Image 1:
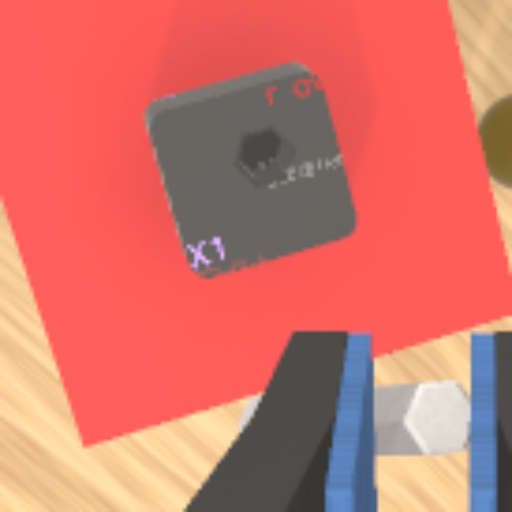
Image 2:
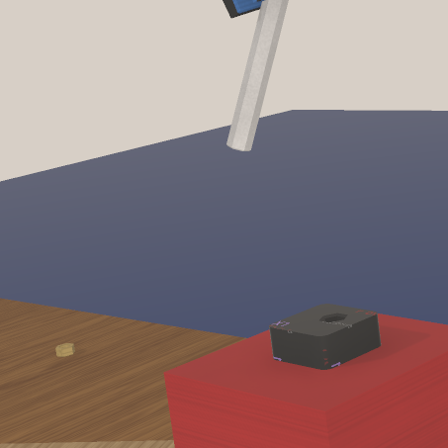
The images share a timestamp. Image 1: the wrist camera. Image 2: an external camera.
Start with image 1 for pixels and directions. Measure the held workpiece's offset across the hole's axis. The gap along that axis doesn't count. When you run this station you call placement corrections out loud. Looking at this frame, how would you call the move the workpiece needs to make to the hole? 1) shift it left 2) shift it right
2
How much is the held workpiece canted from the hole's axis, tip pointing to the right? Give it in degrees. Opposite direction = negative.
-9.9
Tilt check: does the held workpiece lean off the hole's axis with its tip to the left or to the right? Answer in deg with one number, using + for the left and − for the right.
9.9
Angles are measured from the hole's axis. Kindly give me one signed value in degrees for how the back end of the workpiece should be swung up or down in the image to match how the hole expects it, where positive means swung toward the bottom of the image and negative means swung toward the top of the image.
+18.4°
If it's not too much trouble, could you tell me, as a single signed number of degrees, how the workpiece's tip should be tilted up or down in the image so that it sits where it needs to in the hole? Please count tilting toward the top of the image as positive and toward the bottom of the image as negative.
+18.4°
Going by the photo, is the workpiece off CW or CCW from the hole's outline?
It's off 13.7° CW.
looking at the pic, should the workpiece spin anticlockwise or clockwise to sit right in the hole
anticlockwise
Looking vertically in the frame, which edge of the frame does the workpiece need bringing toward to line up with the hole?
The top edge
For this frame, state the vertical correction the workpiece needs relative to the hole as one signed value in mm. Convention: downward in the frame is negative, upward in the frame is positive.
+22.8 mm
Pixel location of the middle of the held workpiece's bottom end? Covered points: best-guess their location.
(266, 423)
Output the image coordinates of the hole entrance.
(265, 156)
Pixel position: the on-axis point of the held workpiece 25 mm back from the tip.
(328, 421)
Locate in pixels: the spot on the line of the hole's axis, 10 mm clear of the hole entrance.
(273, 168)
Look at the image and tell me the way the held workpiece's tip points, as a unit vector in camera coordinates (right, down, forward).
[-0.40, 0.05, 0.91]
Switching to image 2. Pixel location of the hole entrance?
(333, 317)
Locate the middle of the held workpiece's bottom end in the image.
(238, 148)
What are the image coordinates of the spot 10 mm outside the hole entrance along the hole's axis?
(330, 290)
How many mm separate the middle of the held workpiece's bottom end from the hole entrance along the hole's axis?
63.5 mm
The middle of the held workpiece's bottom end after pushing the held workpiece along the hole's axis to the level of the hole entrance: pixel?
(262, 329)
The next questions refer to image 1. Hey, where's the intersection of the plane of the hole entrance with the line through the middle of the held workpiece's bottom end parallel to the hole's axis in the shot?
(212, 296)
